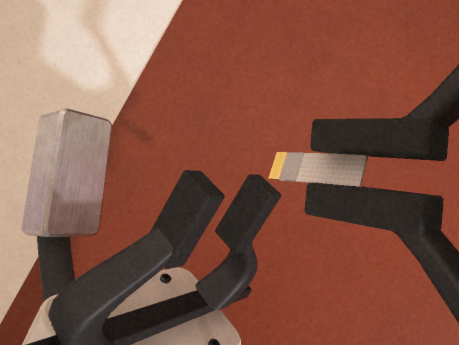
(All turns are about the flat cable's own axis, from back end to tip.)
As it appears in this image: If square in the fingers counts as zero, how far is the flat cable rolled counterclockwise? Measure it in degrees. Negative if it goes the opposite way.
-20

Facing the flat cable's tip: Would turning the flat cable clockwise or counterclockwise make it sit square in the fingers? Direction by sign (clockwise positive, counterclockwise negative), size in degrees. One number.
20

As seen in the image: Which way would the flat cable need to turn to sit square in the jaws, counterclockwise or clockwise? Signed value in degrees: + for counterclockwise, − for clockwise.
20

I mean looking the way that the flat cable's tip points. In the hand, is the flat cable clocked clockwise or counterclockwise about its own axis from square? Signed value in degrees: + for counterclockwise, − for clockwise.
-20
